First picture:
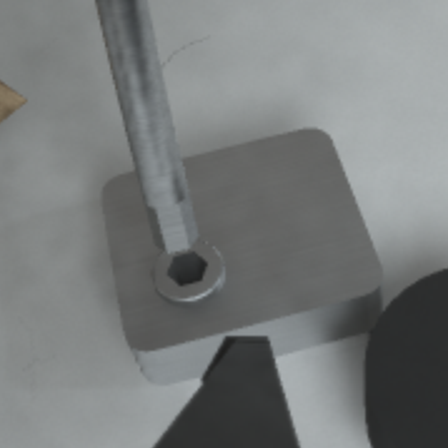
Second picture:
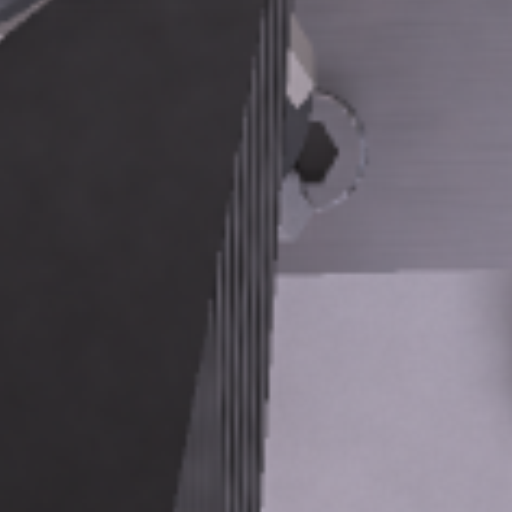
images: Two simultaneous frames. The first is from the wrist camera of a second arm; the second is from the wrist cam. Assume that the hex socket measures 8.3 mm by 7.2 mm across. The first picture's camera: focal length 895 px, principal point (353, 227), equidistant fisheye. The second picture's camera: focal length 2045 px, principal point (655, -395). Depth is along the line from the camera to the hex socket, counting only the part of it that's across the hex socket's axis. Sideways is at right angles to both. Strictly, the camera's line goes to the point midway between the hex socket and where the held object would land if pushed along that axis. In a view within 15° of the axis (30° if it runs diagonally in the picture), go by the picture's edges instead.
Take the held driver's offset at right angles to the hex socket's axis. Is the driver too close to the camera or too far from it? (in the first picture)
Too close

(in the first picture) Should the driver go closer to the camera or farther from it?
Farther

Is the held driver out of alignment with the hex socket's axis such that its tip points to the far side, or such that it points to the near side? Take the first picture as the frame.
Near side
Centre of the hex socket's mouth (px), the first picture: (187, 268)
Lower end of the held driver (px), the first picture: (177, 242)
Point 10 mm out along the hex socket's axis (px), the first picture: (177, 238)
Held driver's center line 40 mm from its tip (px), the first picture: (128, 32)
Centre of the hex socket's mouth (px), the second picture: (304, 153)
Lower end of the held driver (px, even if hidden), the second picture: (280, 210)
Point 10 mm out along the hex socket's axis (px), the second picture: (287, 166)
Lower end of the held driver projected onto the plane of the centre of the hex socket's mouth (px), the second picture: (304, 189)
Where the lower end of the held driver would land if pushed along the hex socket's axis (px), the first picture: (191, 286)
